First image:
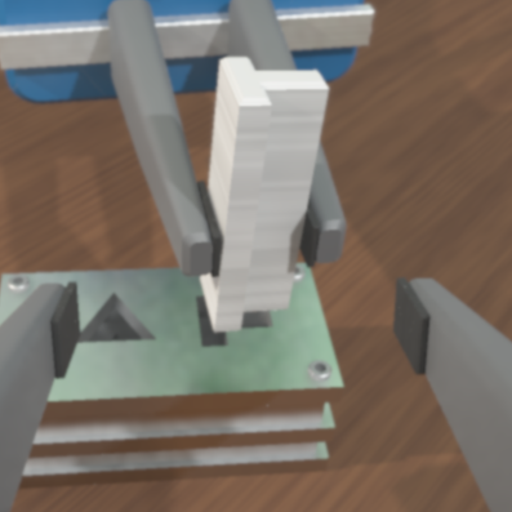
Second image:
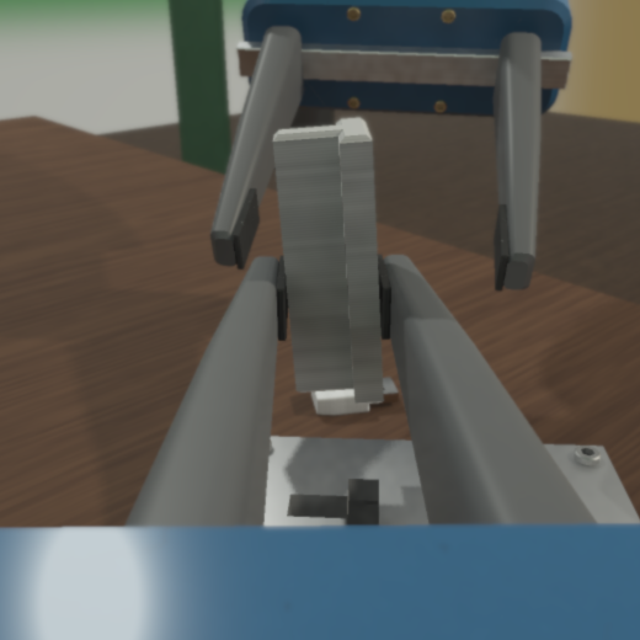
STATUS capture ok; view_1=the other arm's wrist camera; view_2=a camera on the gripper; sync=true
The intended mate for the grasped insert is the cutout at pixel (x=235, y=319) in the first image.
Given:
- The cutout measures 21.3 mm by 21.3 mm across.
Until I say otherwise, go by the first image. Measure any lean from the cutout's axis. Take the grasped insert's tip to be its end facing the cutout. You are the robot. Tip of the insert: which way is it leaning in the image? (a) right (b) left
b
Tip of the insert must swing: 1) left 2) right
2
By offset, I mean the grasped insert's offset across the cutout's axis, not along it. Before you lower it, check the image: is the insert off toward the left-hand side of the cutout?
No
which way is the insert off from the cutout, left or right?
right
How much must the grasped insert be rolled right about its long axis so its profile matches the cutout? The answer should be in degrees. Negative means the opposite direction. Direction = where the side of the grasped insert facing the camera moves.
-5
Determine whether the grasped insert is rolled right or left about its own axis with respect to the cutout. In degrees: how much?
5 degrees right
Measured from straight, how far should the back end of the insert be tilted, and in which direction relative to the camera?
2°, toward the camera
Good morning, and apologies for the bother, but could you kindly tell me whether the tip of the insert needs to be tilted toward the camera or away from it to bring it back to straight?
Away
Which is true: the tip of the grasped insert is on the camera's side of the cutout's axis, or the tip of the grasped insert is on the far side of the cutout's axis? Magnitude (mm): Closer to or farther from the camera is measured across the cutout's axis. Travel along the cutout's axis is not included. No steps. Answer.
17.7 mm to the camera's side
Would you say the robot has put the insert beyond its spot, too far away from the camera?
No
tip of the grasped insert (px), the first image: (245, 305)
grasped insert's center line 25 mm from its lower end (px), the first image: (256, 226)
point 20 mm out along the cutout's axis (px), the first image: (238, 266)
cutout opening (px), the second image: (333, 506)
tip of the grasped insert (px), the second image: (338, 385)
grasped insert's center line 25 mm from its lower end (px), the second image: (331, 292)
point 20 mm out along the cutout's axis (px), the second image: (332, 433)
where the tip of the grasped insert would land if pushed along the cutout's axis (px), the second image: (339, 460)
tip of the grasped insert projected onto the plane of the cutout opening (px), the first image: (240, 364)
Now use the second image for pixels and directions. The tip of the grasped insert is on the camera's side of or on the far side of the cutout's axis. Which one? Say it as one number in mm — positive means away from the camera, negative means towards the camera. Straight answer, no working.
17.9
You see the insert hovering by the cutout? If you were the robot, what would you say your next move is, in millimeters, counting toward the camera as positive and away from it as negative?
+17.9 mm
